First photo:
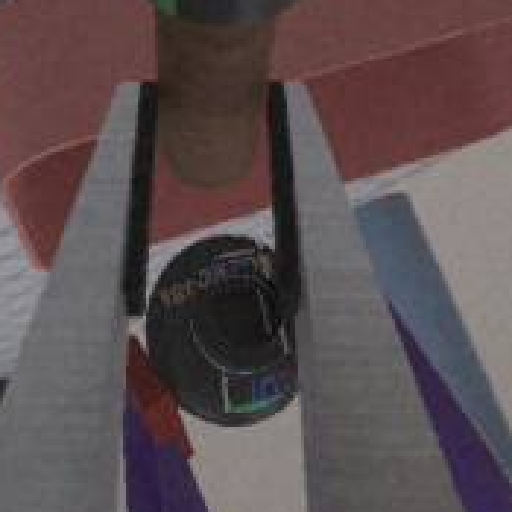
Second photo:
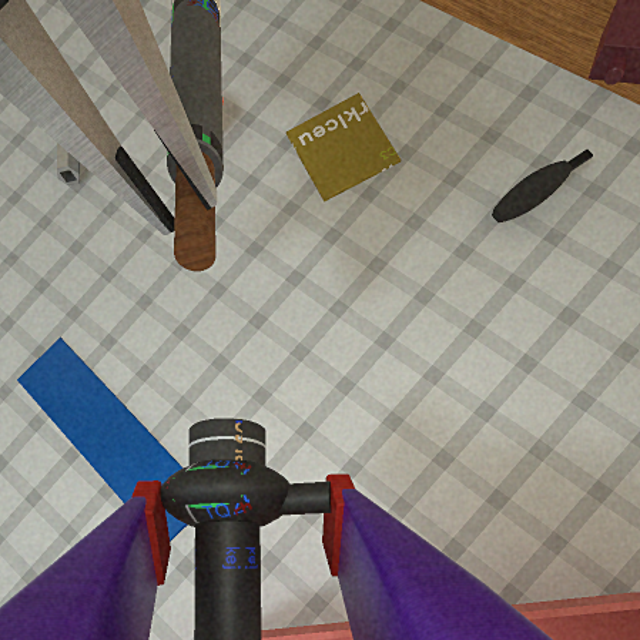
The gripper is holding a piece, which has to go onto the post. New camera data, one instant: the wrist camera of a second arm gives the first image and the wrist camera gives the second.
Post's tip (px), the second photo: [195, 254]
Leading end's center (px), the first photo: [248, 307]
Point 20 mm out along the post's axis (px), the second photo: [194, 311]
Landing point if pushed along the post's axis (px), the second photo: [224, 245]
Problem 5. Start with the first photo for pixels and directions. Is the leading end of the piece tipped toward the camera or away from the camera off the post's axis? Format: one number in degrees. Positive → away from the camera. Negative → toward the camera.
-7
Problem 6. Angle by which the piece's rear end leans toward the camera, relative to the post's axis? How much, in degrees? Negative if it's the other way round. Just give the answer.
-7
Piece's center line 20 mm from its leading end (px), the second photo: [227, 511]
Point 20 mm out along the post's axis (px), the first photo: [202, 215]
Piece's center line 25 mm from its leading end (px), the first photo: [224, 333]
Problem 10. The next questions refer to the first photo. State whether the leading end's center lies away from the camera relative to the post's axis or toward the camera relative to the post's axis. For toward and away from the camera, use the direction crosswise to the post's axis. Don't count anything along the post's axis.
Away
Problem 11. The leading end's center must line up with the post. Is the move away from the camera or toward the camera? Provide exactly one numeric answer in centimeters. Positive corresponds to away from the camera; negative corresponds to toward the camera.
-0.3
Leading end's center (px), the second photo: [227, 430]
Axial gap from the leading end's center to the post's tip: 5.9 cm
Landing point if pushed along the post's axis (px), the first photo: [281, 130]
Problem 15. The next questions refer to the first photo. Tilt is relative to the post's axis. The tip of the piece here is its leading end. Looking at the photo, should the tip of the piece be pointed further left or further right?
It should be pointed further left.
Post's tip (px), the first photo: [207, 142]
